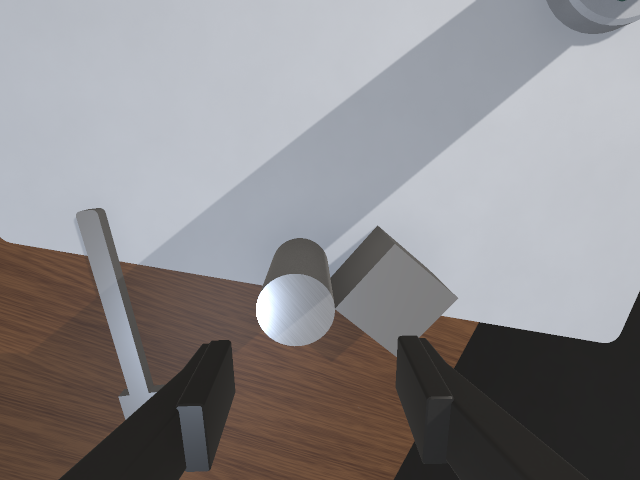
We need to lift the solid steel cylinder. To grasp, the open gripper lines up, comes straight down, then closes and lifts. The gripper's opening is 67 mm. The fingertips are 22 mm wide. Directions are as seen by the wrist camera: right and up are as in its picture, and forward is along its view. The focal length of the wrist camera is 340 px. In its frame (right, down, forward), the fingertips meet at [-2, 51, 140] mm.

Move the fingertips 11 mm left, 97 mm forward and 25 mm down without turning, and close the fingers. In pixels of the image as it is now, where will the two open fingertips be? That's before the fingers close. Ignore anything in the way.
[252, 349] and [348, 347]

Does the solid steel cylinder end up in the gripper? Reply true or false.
false
